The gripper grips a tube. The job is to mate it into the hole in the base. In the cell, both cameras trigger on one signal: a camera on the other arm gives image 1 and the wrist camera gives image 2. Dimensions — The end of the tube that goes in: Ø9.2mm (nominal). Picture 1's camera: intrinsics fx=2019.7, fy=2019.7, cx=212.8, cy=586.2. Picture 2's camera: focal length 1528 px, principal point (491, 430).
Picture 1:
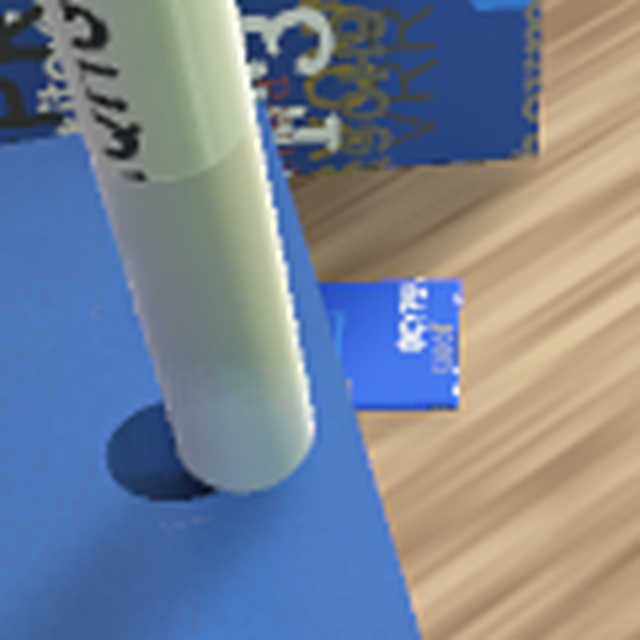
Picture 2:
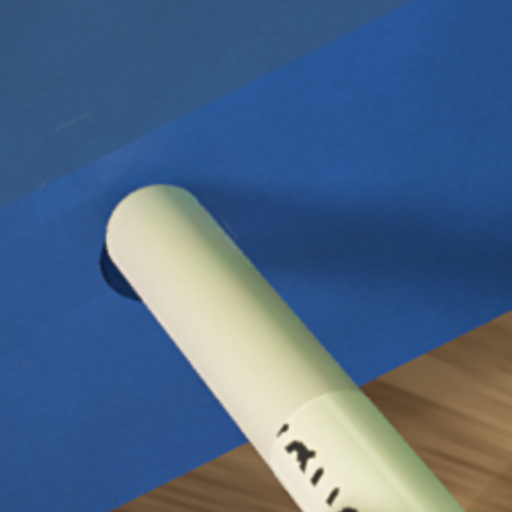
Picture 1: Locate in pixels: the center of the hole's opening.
(180, 448)

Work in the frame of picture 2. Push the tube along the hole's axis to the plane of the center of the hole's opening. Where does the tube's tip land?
(148, 217)

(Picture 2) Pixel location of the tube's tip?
(151, 225)

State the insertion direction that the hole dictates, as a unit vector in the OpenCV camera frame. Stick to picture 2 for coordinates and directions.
[-0.32, -0.67, 0.67]

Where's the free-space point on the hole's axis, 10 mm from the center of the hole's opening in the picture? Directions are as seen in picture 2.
(176, 326)

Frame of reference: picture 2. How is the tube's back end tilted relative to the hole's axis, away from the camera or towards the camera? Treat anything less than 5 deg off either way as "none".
none

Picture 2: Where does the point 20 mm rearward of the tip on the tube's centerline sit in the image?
(252, 350)

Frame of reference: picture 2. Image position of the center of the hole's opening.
(156, 258)

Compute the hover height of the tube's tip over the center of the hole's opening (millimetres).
1.2

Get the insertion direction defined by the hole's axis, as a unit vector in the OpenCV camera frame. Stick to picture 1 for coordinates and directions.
[0.10, 0.68, 0.72]

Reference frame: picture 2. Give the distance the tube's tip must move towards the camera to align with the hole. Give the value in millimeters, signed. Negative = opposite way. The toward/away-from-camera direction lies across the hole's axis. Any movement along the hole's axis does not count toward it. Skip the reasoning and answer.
-4.7

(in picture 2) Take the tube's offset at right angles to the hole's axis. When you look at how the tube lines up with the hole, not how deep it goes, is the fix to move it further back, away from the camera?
Yes

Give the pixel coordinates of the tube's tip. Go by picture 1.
(247, 439)

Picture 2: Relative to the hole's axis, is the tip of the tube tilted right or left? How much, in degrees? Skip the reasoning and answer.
15 deg left

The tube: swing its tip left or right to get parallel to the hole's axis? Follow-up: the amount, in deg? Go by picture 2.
15 deg right

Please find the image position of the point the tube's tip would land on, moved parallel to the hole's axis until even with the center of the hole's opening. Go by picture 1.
(248, 452)

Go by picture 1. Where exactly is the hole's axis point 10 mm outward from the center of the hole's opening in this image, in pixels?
(162, 334)

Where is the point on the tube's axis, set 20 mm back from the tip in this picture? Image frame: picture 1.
(201, 254)

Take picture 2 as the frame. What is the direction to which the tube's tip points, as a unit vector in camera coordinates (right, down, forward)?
[-0.55, -0.60, 0.59]
